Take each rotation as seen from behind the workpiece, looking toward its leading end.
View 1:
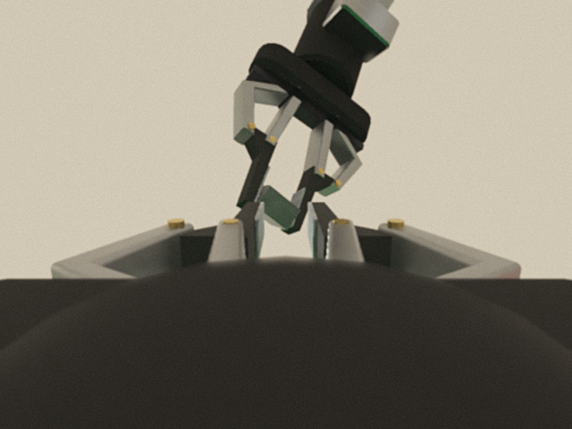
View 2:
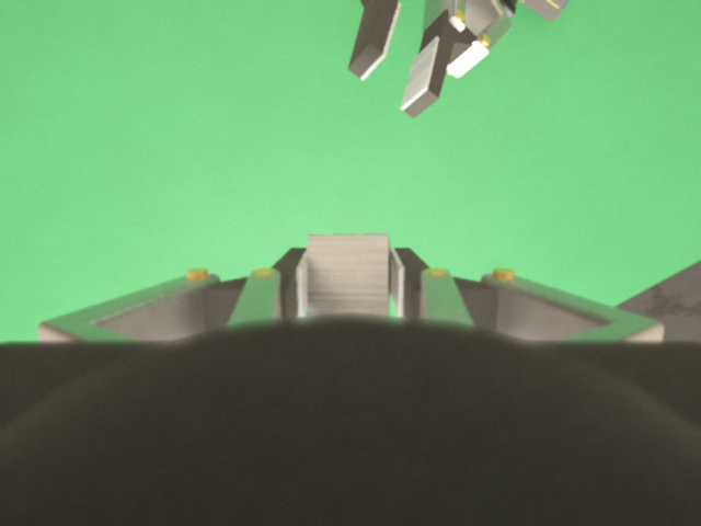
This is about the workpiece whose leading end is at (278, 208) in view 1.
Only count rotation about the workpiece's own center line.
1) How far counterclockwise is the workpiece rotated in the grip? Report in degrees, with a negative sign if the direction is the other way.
8.1
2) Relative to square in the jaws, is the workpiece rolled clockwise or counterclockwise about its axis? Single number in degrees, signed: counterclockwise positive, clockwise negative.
8.1
